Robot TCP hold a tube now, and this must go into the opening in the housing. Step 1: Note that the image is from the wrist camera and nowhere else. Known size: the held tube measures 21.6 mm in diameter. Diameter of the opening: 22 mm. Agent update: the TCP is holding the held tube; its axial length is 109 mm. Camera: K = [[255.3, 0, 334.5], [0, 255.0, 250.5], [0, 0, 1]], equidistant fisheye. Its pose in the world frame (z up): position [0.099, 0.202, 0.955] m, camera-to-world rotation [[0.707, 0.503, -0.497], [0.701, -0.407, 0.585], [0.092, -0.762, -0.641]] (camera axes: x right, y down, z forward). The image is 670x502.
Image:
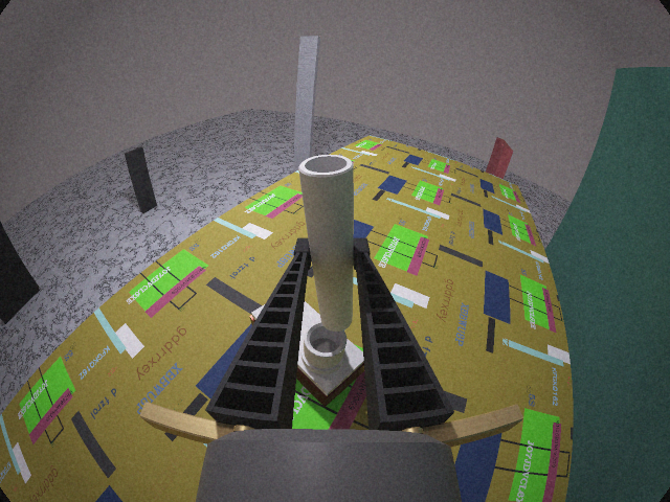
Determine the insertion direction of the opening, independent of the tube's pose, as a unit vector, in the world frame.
[0.00, 0.00, -1.00]
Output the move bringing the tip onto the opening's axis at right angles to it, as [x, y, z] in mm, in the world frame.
[2.1, -11.8, 0.0]
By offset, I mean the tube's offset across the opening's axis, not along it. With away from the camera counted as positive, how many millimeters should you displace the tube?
-11 mm
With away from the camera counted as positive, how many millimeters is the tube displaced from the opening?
11 mm
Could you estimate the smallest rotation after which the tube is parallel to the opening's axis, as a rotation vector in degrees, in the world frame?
[-7, 4, 0]
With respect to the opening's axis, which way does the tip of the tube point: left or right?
right
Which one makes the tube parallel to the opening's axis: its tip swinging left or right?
left
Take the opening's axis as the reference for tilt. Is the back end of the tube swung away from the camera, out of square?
No
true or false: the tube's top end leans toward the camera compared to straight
true
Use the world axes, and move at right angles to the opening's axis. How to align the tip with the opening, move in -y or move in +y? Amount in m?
-y, 0.012 m
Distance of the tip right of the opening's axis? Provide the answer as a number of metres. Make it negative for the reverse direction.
0.006
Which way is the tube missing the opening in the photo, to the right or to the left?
It's missing it to the right.
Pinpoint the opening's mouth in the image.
(325, 337)
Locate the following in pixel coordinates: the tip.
(336, 318)
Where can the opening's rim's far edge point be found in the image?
(327, 325)
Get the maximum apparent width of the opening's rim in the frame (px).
32 px
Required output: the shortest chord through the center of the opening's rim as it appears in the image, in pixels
27 px
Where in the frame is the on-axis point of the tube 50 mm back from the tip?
(333, 268)
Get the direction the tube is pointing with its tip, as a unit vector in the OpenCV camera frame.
[0.04, 0.73, 0.68]
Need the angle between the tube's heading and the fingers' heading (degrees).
80°
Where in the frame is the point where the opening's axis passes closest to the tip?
(326, 329)
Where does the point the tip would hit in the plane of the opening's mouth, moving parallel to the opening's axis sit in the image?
(335, 326)
